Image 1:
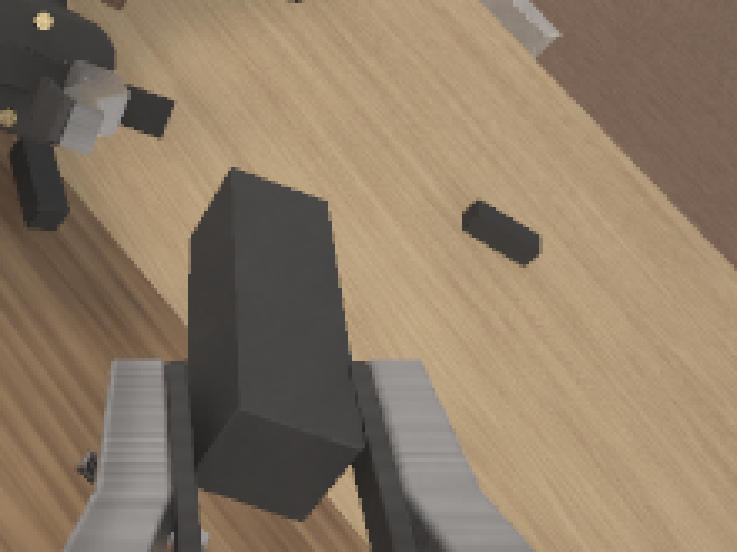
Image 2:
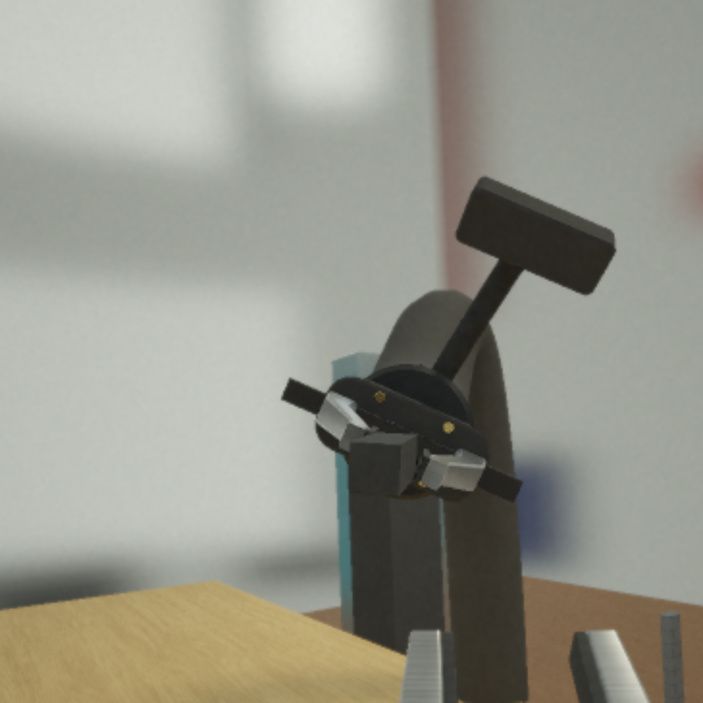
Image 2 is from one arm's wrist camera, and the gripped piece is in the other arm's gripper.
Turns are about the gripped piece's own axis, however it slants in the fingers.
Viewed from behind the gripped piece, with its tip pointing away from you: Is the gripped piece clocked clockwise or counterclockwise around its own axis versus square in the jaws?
clockwise

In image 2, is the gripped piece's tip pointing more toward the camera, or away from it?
toward

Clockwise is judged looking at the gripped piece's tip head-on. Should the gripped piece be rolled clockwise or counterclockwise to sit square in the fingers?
clockwise

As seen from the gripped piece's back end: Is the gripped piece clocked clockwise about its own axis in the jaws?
yes
